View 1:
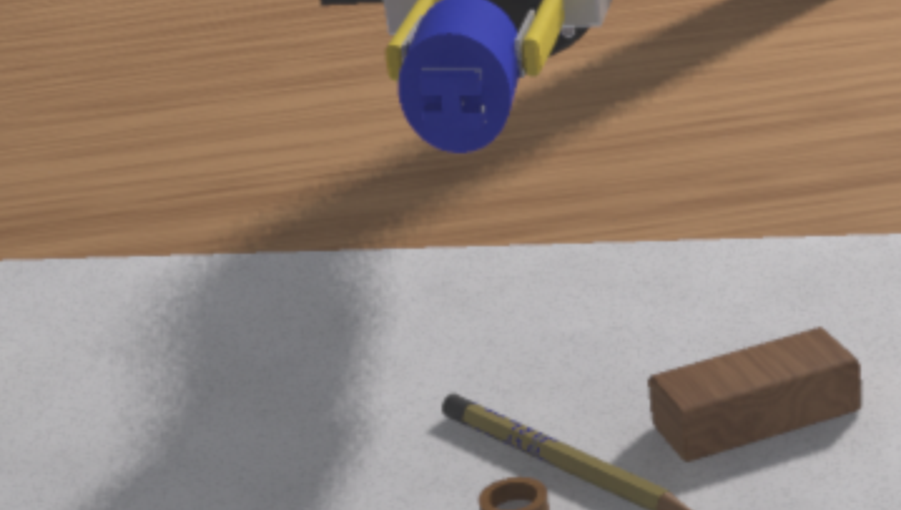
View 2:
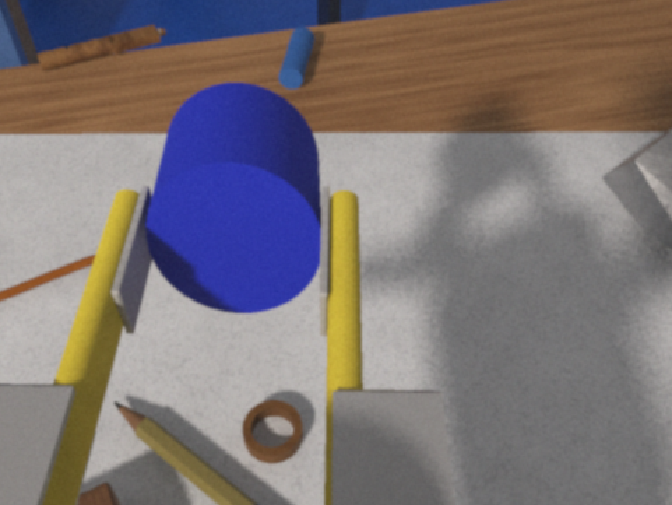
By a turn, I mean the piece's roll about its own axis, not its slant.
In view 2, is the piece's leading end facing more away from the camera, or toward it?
Away
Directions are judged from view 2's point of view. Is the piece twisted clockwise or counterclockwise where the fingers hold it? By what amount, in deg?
Counterclockwise, 4.4°
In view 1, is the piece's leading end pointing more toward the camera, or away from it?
Toward
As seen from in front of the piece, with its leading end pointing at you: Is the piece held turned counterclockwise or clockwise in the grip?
Clockwise
